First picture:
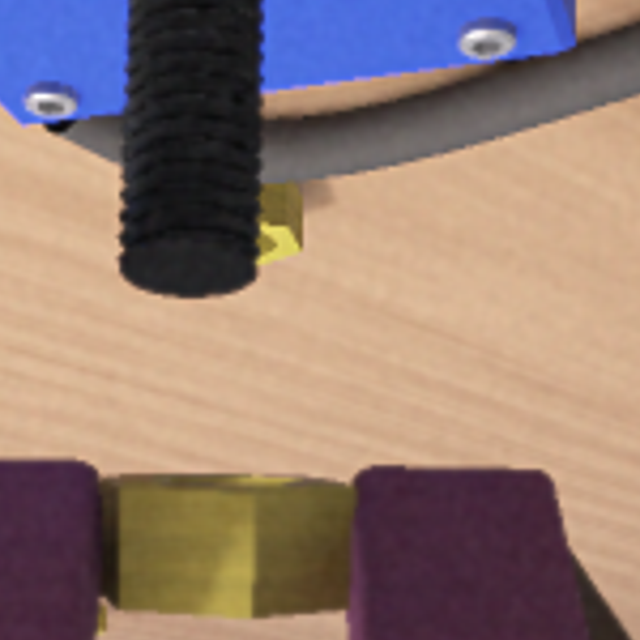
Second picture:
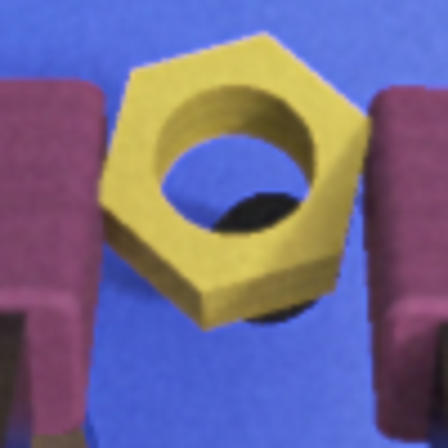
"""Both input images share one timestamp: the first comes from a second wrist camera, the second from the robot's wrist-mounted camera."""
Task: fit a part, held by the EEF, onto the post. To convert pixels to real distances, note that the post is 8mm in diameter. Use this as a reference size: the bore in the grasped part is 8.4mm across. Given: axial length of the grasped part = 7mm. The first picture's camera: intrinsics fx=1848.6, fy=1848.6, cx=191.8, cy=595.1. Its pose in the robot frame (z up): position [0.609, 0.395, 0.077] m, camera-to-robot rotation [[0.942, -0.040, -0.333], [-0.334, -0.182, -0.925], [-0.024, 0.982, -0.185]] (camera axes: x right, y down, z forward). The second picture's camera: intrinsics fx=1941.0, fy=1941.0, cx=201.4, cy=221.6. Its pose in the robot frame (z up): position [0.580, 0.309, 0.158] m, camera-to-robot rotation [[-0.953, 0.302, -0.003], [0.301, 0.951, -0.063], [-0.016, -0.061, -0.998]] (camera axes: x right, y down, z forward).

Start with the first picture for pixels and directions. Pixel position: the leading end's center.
[225, 479]

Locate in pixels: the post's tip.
[189, 275]

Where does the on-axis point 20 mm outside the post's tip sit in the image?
[179, 634]

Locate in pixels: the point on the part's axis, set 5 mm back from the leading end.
[223, 569]

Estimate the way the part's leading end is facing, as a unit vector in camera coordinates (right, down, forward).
[0.02, -0.99, -0.11]

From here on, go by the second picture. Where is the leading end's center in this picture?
[234, 206]

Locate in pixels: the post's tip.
[270, 256]

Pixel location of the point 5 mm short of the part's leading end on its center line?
[235, 172]

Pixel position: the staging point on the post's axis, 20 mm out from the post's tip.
[278, 238]

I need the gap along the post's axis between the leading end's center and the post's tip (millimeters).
10.9

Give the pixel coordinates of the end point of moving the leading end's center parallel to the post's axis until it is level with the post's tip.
[234, 219]

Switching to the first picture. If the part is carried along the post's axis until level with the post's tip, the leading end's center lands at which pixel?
[229, 290]

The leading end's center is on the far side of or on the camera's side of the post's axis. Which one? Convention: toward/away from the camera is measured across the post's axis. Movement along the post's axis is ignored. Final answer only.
Far side

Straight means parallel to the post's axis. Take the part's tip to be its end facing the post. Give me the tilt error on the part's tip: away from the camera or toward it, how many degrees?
Toward the camera, 17°

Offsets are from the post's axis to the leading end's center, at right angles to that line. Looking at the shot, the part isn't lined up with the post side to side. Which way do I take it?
Left

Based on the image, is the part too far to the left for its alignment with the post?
No

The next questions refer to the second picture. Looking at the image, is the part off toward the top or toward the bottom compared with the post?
It's off toward the top of the image.

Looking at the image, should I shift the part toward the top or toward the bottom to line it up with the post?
Shift it toward the bottom of the image.
